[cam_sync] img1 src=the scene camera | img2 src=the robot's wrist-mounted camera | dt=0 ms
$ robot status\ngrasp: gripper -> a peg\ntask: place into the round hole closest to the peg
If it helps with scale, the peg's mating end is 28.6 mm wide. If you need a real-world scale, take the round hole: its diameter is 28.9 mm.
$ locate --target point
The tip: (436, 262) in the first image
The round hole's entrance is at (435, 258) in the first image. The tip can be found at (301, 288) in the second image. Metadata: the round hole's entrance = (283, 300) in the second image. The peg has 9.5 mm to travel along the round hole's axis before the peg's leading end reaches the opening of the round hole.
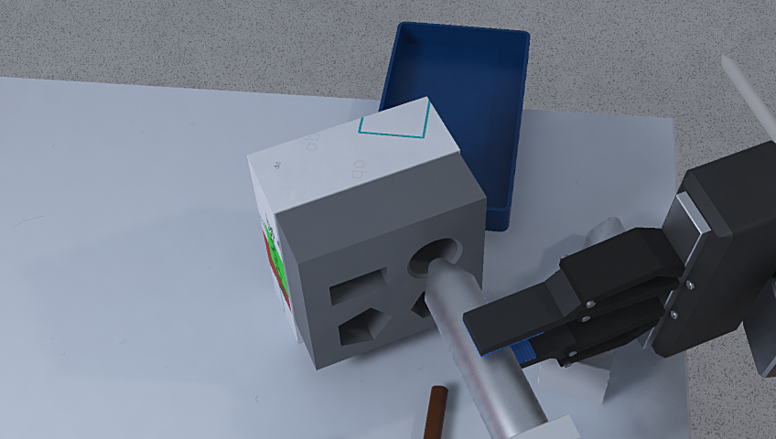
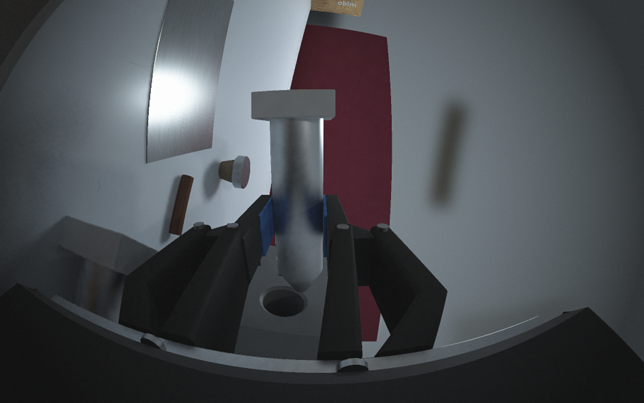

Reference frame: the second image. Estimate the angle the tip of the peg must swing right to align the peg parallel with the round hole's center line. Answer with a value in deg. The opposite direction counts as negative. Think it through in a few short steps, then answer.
Tip at (301, 288)
50 mm back along its center line: (298, 219)
If it were straight, that would be at (309, 220)
The difference has a component of 11.1 px left
At about 1.72 px/mm, that's 11.1 / 1.72 = 6.5 mm
Its rear end leans asin(6.5 / 50) = 7° that way, so its tip points right
Answer: -7
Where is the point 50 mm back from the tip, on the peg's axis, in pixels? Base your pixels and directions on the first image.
(476, 342)
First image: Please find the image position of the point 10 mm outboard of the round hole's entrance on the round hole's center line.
(442, 272)
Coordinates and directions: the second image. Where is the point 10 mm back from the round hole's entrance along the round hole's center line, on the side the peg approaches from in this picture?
(284, 289)
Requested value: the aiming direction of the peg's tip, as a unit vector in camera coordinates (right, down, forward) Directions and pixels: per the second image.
[0.00, 0.96, 0.28]
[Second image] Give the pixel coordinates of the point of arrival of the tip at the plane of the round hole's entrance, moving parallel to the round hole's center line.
(299, 299)
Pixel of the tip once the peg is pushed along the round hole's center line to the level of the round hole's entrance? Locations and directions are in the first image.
(429, 249)
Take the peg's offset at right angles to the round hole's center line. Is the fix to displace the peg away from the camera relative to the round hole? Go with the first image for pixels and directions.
Yes
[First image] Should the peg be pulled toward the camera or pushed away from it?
pushed
